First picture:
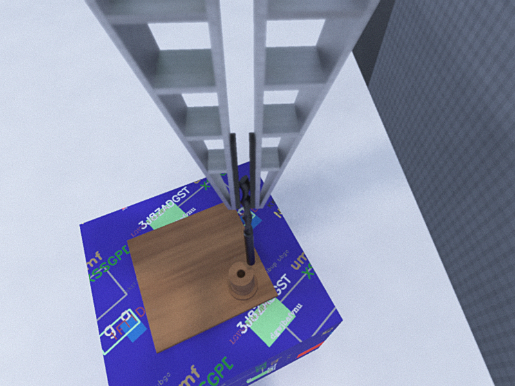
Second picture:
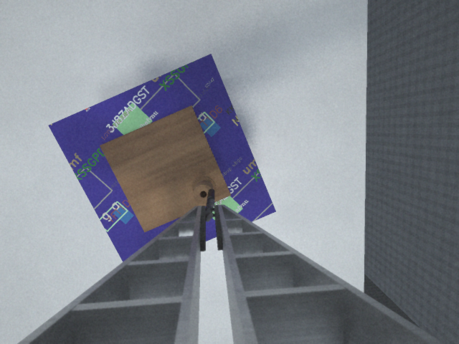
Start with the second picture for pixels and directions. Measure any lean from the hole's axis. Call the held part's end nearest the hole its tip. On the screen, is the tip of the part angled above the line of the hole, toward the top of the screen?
No

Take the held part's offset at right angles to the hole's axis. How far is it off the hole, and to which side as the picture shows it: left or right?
6 mm to the right

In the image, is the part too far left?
No

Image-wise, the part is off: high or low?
High

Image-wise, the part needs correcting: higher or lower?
Lower
